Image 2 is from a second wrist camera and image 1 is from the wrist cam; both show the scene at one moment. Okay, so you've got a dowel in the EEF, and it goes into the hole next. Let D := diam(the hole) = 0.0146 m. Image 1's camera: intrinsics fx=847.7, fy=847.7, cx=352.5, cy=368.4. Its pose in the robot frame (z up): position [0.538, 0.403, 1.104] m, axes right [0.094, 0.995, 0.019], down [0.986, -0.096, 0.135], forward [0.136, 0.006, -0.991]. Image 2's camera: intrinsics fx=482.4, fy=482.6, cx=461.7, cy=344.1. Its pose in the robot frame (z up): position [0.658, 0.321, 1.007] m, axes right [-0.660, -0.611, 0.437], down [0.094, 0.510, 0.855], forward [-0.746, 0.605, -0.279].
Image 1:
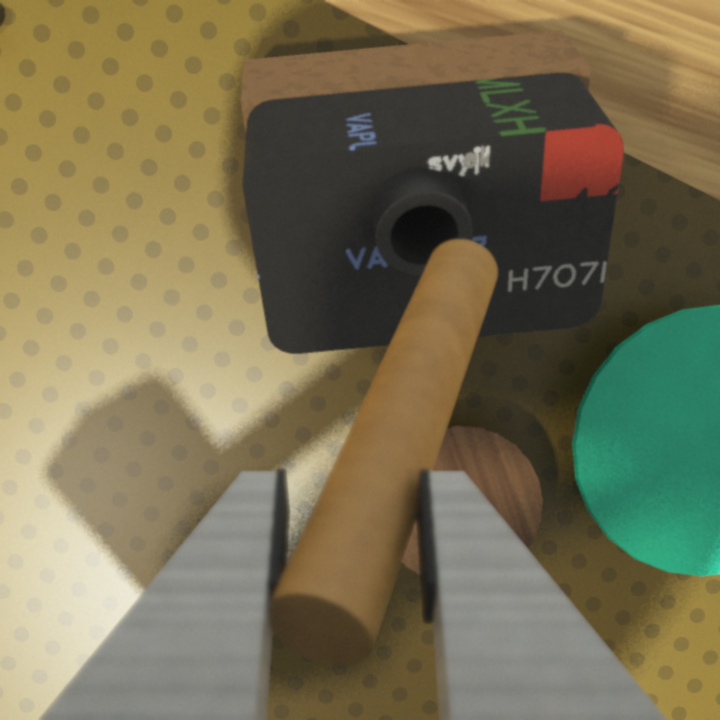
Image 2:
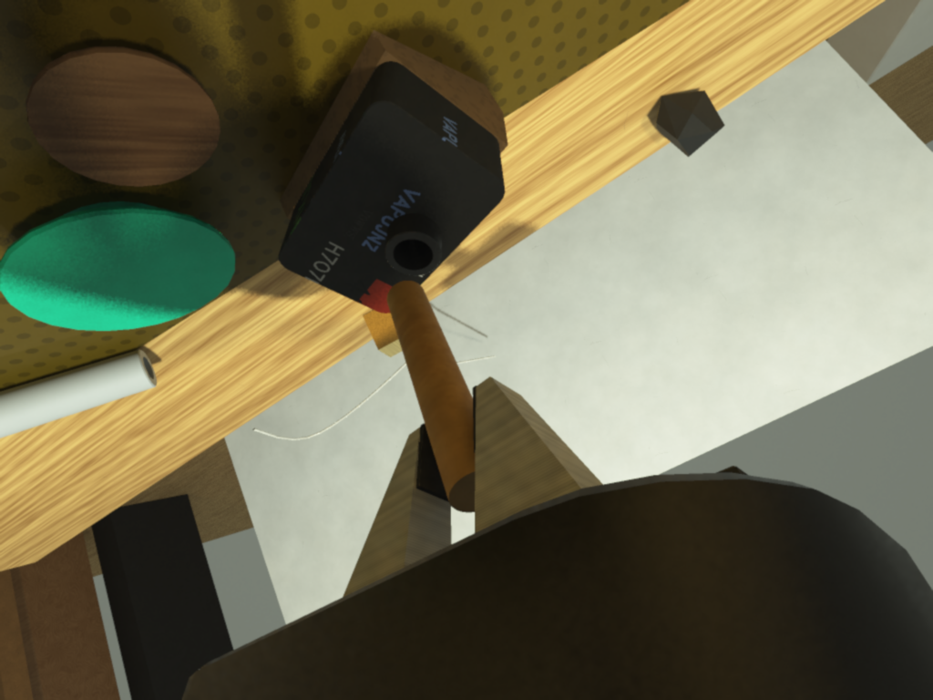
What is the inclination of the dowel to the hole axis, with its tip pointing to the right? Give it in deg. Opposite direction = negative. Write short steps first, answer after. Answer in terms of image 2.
Tip at (406, 298)
50 mm back along its center line: (439, 386)
If it were straight, that would be at (396, 422)
The difference has a component of 39.2 px to the right
At about 3.61 px/mm, that's 39.2 / 3.61 = 10.9 mm
Its tail end leans asin(10.9 / 50) = 13° that way, so its tip points to the left
Final answer: -13
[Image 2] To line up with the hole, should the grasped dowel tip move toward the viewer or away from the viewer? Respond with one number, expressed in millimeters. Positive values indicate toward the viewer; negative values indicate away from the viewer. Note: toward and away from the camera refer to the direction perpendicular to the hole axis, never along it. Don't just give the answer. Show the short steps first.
Image 2: tip at (406, 298), hole at (413, 255)
Image 1: tip at (462, 270), hole at (424, 235)
Let g be the gap along the axis, d the offset away from image 2's camera, and s the offset to the right in image 2
s ≈ -1.3 mm
In image 2 it looks 15.0 mm out along the axis: 0.65 g + 0.76 d = 15.0
In image 1 it looks 5.7 mm across the axis (right is positive): 0.95 d - 0.32 s = 5.7
Solving: g = 16.6 mm, d = 5.6 mm
Final answer: 5.6
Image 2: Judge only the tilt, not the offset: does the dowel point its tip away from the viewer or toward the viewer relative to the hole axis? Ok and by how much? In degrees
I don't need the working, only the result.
away, 17 degrees
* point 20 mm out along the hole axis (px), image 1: (437, 289)
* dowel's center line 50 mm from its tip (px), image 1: (396, 437)
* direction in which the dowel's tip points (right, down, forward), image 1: [0.30, -0.60, 0.74]
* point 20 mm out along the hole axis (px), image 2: (410, 293)
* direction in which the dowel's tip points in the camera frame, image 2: [-0.27, -0.55, 0.79]
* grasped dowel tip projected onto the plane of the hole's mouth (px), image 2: (408, 266)
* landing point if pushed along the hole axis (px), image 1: (449, 226)
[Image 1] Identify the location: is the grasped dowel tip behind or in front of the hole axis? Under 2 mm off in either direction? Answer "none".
none
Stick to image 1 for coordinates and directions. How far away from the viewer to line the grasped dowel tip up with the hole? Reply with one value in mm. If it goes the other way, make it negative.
0.3
